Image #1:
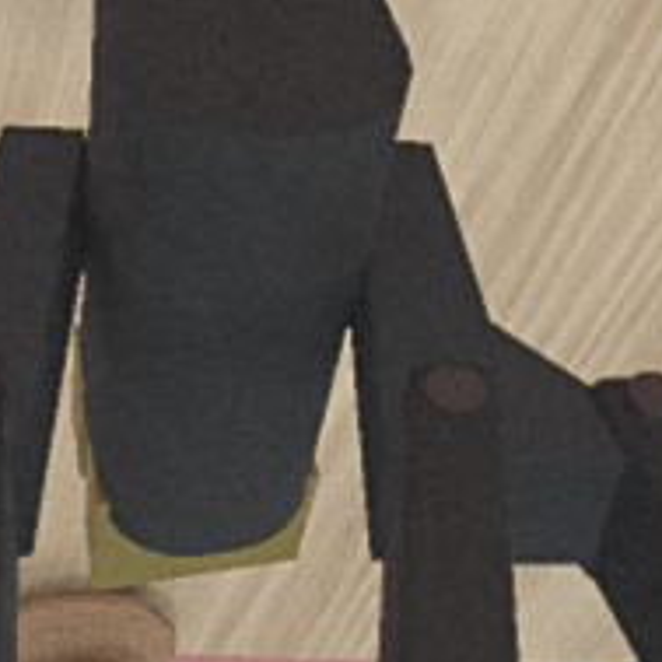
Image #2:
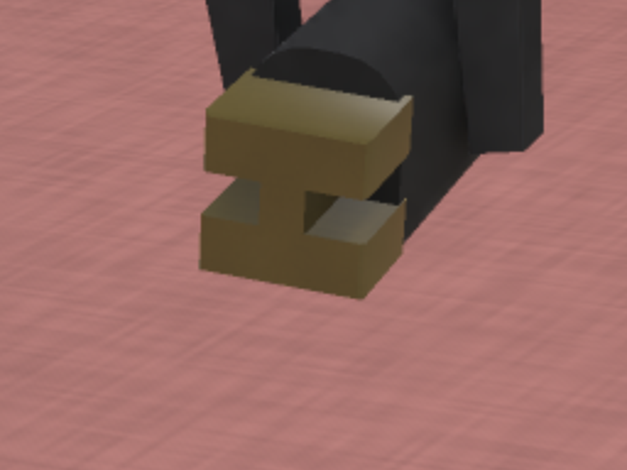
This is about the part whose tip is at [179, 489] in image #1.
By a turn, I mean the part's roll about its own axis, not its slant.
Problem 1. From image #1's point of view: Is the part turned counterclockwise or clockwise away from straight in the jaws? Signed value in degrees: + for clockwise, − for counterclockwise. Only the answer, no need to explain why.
-12

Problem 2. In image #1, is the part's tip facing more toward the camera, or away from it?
away
